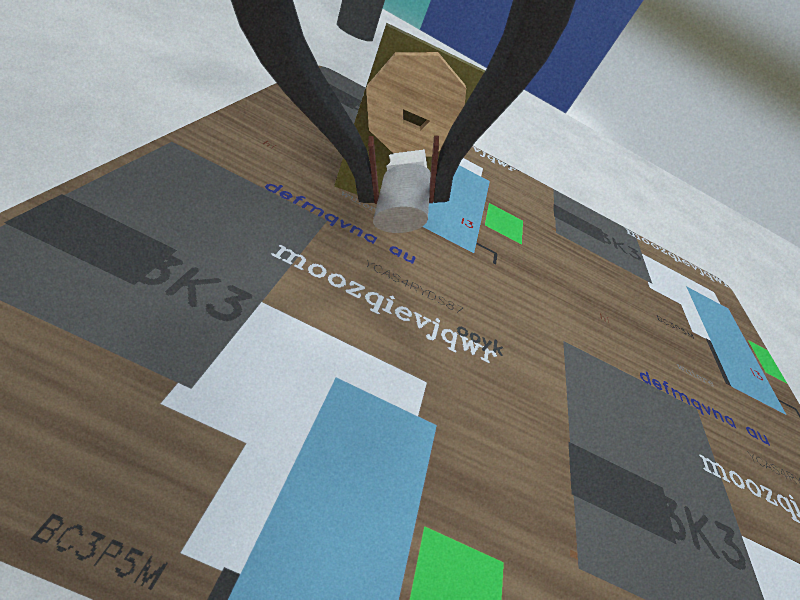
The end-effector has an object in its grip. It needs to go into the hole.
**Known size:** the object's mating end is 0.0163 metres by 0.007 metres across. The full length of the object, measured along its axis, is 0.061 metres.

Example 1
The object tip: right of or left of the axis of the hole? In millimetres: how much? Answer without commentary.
Left, 2 mm
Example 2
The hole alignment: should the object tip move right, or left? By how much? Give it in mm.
Right, 2 mm
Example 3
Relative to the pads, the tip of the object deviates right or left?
Right
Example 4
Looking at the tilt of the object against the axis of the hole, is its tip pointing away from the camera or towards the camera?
Away
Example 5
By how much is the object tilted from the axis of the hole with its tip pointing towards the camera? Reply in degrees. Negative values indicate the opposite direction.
-2
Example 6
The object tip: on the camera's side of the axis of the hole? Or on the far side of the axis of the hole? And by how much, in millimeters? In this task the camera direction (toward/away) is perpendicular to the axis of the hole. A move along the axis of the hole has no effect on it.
Far side, 6 mm
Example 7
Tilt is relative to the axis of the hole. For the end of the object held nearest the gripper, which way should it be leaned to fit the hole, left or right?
right
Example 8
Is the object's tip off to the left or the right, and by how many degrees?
The right, 3°
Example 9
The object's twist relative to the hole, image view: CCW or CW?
CCW
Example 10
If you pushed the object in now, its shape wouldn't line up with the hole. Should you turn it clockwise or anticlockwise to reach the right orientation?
Turn it clockwise.
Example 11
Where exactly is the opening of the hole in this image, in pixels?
(414, 121)
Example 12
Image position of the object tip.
(409, 157)
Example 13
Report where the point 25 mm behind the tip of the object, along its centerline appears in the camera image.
(406, 179)
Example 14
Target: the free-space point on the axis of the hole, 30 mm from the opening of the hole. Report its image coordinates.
(414, 144)
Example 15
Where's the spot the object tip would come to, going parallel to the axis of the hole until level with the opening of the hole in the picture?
(410, 131)
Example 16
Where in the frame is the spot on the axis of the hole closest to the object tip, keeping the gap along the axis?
(414, 147)
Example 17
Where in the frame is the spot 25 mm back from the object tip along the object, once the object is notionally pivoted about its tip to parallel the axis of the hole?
(409, 181)
